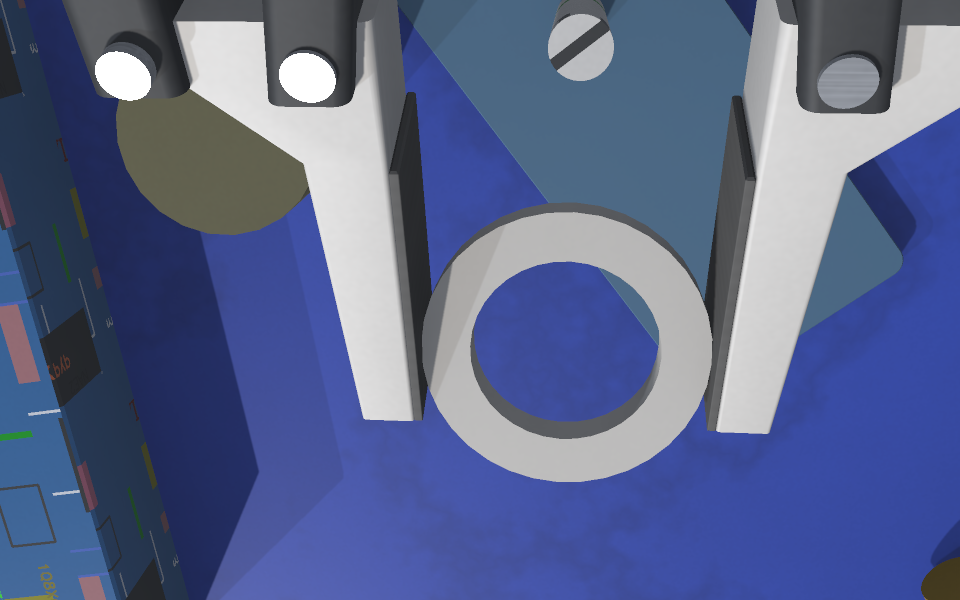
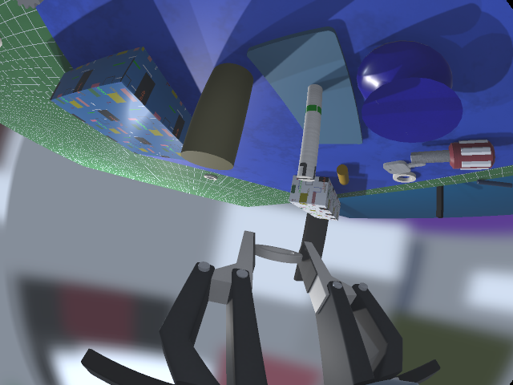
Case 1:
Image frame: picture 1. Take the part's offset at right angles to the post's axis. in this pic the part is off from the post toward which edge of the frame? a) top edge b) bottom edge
b
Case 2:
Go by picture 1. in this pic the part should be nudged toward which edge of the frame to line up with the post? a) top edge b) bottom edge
a
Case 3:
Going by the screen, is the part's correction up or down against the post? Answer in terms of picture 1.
The correction is up on the screen.
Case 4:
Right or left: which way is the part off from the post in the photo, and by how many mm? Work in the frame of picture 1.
Left, 1 mm
